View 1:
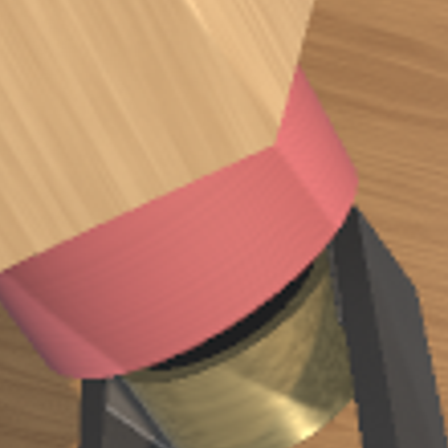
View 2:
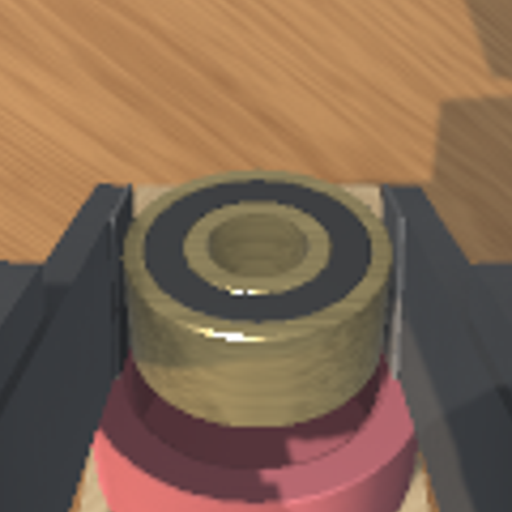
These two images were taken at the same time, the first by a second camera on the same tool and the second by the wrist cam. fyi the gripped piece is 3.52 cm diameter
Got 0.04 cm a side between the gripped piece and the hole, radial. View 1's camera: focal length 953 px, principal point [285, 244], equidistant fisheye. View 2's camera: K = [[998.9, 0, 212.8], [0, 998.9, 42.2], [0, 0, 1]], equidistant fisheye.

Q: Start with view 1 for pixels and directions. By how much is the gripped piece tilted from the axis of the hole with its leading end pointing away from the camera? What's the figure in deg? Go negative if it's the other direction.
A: 0
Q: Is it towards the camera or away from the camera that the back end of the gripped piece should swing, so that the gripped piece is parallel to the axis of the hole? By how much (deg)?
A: 0°
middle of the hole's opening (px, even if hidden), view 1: [194, 255]
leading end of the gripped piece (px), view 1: [219, 297]
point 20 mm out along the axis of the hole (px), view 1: [263, 363]
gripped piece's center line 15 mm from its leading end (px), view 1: [270, 375]
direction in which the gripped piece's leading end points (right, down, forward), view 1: [-0.47, -0.79, -0.40]
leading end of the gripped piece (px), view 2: [256, 333]
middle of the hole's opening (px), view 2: [255, 367]
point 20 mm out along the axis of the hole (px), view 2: [256, 262]
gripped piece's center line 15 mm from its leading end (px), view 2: [257, 250]
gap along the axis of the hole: 7.2 mm
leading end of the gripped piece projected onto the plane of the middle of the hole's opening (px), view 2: [256, 368]
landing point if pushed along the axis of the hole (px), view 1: [193, 257]
